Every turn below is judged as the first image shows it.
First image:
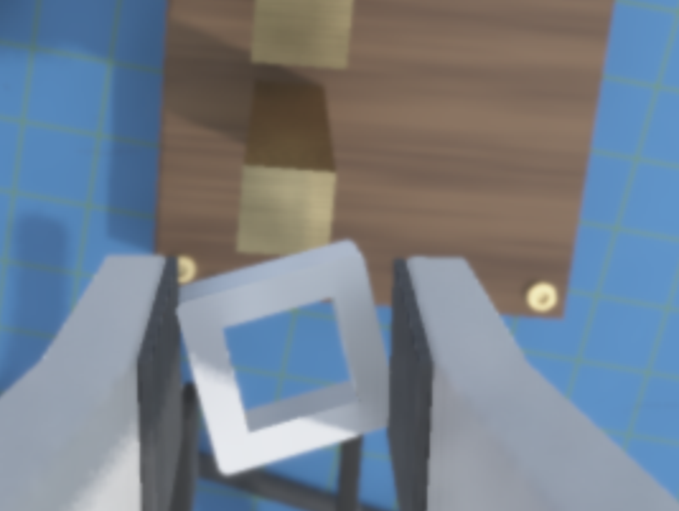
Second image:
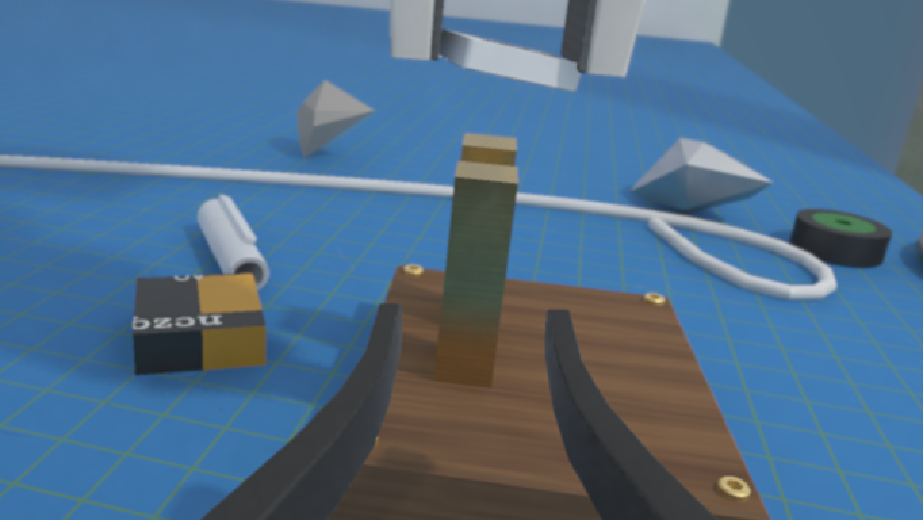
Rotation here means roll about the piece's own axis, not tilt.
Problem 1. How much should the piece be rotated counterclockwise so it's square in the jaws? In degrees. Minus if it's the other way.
-14

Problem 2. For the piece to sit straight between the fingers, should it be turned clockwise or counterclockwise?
Clockwise
